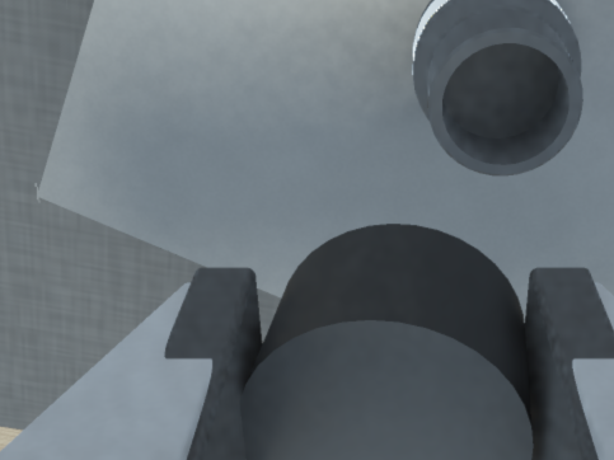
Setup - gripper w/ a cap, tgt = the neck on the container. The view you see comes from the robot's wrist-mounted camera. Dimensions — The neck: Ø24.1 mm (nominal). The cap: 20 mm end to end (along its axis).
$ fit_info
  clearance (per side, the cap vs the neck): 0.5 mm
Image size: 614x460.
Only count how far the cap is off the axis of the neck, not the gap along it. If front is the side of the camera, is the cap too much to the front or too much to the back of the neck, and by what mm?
Too much to the back, 13.0 mm.
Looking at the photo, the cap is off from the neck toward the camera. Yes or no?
No
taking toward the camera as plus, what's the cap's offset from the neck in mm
-13.0 mm
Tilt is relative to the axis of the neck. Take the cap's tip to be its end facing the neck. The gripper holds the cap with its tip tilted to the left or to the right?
The tip is tilted to the right.
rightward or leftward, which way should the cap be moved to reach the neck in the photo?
rightward
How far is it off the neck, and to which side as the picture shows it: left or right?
16.9 mm to the left
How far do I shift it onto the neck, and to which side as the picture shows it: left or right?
16.9 mm to the right
